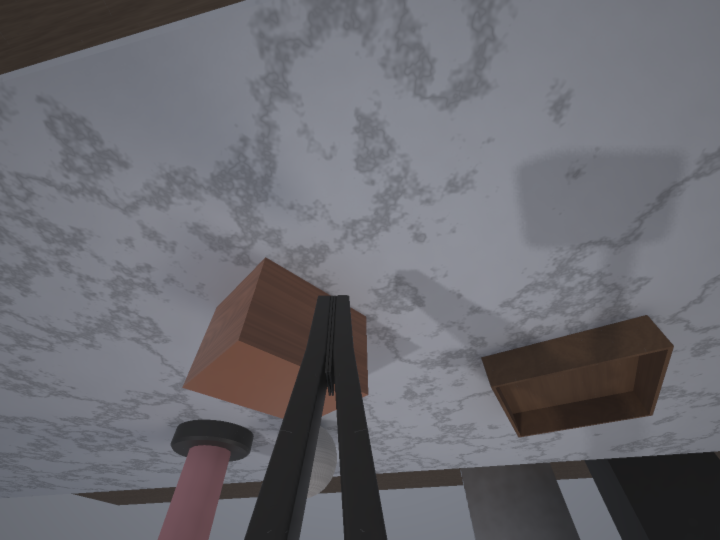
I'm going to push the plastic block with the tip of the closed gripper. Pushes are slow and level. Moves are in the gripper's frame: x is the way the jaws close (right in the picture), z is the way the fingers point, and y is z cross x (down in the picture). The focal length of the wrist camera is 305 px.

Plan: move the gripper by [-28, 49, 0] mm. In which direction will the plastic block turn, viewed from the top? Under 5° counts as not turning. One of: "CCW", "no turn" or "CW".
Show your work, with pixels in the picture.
The push goes from [334, 309] to [288, 367].
In the picture, it goes mostly down.
The center of mass is at [285, 347]. Projected to the push's height, it's at [279, 381].
The push's line passes through the center of mass.
Pushing down, through the center of mass, slides it with almost no turn.
Answer: no turn

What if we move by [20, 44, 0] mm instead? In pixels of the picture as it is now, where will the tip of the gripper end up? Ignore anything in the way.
[377, 361]

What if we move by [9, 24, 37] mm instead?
[355, 284]
